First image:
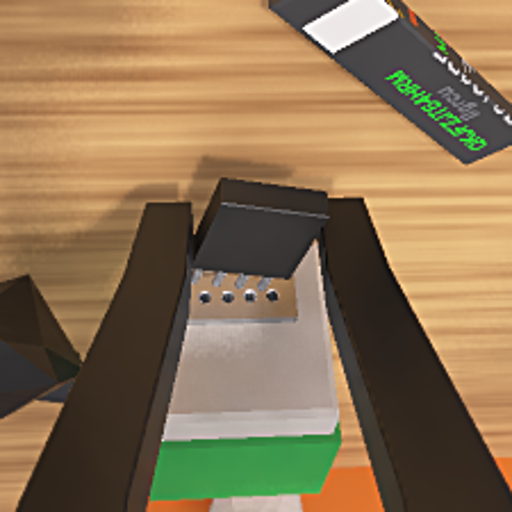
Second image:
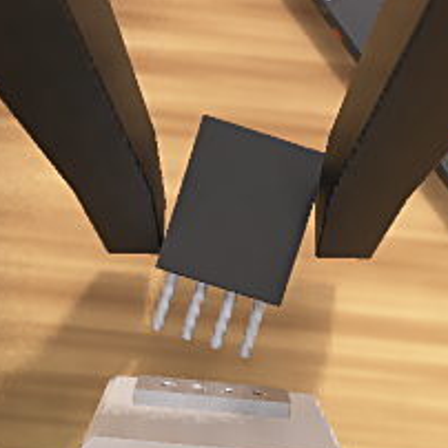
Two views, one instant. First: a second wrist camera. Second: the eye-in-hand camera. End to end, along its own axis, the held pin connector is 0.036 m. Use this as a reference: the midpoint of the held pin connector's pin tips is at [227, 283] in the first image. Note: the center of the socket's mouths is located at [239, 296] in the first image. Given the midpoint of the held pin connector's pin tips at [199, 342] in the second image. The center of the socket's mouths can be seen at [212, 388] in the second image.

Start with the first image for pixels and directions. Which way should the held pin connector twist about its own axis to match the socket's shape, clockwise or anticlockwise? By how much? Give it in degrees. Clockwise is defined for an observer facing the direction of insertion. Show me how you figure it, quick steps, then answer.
Across its tip, its midline runs from [189, 279] to [265, 287]
Matched to the socket, that would run from [189, 281] to [265, 286]
So it's rolled about 2° clockwise
So: 2° anticlockwise

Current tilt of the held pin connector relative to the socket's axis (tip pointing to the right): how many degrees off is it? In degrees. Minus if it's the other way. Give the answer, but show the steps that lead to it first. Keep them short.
Tip at [227, 283]
30 mm back along its center line: [266, 213]
If it were straight, that would be at [235, 213]
The difference has a component of 30.9 px to the right
At about 5.16 px/mm, that's 30.9 / 5.16 = 6.0 mm
Its back end leans asin(6.0 / 30) = 12° that way, so its tip points to the left
So: -12

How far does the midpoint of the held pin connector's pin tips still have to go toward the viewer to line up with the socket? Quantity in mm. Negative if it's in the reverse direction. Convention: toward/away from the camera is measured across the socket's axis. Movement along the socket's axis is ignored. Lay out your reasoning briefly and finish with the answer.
The first image: tip at [227, 283], socket at [239, 296]
The second image: tip at [199, 342], socket at [212, 388]
Let g be the gap along the axis, d the offset away from the first image's camera, and s the offset to the right in the first image
s ≈ -2.8 mm
In the first image it looks 2.3 mm out along the axis: 0.44 g + 0.9 d + 0.01 s = 2.3
In the second image it looks 7.5 mm out along the axis: 0.97 g + 0.23 d - 0.03 s = 7.5
Solving: g = 8.0 mm, d = -1.3 mm
So: -1.3

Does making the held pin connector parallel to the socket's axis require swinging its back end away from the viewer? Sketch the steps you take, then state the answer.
Tip at [227, 283]
30 mm back along its center line: [266, 213]
If it were straight, that would be at [235, 213]
The difference has a component of 5.6 px away from the viewer
At about 4.47 px/mm, that's 5.6 / 4.47 = 1.3 mm
Its back end leans asin(1.3 / 30) = 2° that way, so its tip points toward the viewer
So: No
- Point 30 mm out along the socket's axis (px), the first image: [248, 230]
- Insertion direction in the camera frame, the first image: [-0.07, 0.62, 0.78]
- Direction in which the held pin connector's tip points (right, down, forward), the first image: [-0.27, 0.62, 0.74]
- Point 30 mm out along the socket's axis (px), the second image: [231, 212]
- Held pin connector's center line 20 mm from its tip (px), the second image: [236, 228]
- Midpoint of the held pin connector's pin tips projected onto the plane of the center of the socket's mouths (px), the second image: [195, 387]
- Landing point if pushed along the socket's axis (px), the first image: [225, 299]

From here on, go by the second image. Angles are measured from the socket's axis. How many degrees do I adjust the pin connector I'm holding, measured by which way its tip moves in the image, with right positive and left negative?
12°

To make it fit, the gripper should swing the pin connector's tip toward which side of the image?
Right
